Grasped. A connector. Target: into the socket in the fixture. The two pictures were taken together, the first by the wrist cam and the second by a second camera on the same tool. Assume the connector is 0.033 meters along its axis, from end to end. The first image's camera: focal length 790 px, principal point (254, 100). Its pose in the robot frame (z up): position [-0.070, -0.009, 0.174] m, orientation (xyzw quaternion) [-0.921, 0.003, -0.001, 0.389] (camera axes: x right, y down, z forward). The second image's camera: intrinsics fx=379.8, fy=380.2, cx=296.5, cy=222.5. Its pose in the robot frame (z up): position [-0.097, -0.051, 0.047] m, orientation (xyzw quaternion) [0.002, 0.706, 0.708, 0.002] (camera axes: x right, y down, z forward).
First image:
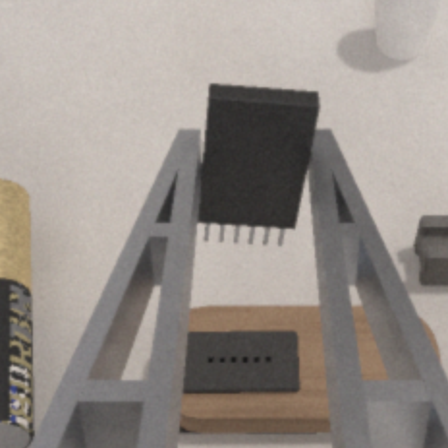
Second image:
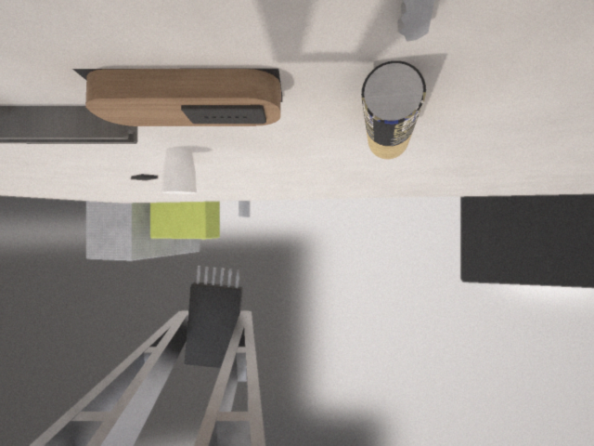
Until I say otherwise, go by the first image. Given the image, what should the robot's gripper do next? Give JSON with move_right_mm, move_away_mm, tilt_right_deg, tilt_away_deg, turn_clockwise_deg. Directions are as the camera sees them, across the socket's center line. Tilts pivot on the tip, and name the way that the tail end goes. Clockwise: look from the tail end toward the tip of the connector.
{"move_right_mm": -1.4, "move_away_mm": 0.5, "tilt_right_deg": -6, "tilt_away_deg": -10, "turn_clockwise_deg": 0}
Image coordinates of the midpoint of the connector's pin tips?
(243, 242)
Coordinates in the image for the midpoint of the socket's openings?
(239, 359)
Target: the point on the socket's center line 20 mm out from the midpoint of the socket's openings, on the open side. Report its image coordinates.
(237, 318)
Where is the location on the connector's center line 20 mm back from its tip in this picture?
(255, 157)
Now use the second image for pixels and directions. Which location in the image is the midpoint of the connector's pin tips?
(218, 268)
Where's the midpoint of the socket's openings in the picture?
(225, 117)
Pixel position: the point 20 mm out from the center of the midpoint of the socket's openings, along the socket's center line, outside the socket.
(224, 176)
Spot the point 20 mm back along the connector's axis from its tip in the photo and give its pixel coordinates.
(213, 327)
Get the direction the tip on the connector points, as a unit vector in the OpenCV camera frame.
[0.10, -0.99, -0.09]
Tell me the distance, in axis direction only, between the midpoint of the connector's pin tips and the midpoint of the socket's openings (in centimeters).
5.00
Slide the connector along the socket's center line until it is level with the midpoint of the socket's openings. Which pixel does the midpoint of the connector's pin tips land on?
(221, 116)
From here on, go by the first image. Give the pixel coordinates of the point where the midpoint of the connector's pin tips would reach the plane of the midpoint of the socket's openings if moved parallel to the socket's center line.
(245, 361)
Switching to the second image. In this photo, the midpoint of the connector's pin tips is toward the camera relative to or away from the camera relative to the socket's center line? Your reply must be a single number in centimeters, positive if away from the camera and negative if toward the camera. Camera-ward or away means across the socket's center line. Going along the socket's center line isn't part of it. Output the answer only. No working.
-0.01
